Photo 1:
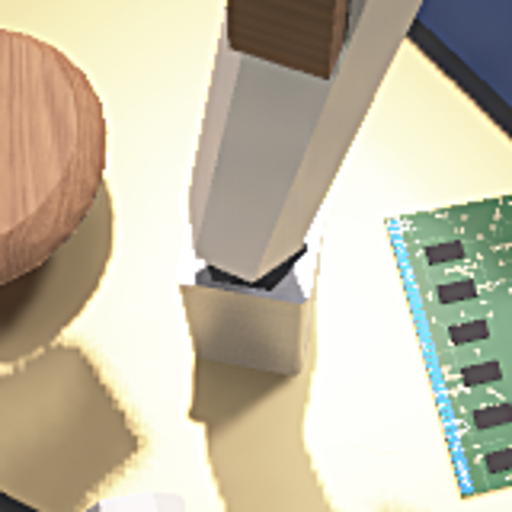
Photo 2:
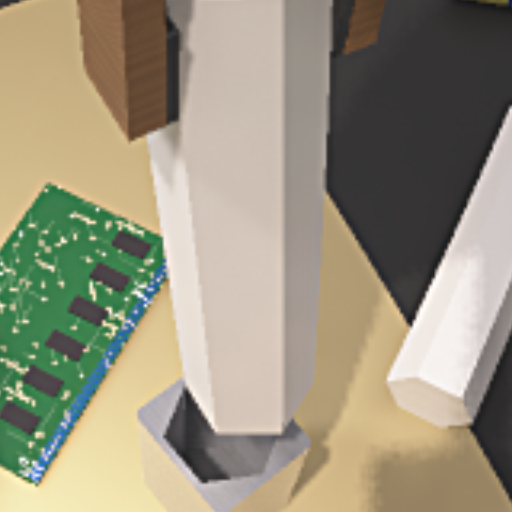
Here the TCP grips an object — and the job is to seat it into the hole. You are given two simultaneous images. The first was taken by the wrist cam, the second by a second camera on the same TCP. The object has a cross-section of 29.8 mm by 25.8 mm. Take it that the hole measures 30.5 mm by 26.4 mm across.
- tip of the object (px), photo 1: [243, 224]
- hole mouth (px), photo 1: [252, 240]
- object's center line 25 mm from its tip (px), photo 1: [259, 178]
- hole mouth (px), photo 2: [223, 428]
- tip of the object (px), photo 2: [249, 383]
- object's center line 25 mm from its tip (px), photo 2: [246, 324]
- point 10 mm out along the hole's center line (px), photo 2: [225, 415]
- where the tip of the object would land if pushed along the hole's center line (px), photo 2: [243, 414]
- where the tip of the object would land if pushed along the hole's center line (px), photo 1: [245, 261]
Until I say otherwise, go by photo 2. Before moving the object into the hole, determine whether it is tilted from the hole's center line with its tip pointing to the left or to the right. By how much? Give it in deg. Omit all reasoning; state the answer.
6 deg right
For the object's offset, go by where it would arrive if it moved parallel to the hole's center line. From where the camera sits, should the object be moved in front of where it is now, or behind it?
in front
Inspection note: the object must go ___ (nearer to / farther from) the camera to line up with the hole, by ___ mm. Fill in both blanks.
Nearer to, 4.4 mm
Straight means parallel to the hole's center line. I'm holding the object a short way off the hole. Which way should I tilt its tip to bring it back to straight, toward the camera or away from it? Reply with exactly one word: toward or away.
away
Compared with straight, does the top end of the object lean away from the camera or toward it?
away
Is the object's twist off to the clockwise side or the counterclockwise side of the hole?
clockwise
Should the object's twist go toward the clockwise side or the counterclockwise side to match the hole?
counterclockwise
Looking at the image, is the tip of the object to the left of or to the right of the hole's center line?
right
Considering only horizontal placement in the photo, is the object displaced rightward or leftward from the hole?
It's displaced rightward.
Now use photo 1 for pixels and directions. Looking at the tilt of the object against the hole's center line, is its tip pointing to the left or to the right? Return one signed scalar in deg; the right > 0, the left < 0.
-9
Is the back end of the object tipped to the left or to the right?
right
